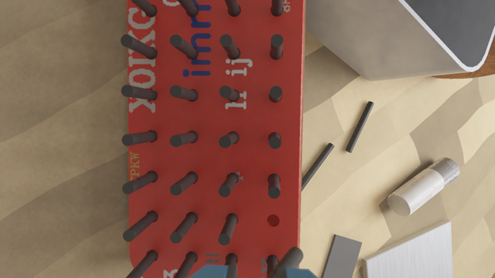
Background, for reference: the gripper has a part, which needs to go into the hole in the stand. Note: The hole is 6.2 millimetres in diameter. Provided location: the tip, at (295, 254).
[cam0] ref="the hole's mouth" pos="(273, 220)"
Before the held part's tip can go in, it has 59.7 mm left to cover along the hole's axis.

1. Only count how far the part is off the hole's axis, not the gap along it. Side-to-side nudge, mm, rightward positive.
-7 mm
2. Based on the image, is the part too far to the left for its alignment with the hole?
No
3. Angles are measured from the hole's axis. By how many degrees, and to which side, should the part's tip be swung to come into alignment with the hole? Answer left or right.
18.7 degrees, left
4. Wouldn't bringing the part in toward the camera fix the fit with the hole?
No
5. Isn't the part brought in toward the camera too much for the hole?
Yes
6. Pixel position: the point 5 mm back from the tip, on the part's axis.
(291, 260)
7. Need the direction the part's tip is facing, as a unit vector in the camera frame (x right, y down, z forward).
[0.39, -0.05, 0.92]
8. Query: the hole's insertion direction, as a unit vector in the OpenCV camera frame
[0.07, -0.07, 1.00]
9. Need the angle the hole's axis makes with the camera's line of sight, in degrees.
16.9
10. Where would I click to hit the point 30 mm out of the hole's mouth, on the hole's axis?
(273, 243)
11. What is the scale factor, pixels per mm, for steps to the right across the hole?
2.1
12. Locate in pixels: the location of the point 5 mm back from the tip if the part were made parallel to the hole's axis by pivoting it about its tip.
(296, 261)
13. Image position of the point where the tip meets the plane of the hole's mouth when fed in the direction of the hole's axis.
(287, 205)
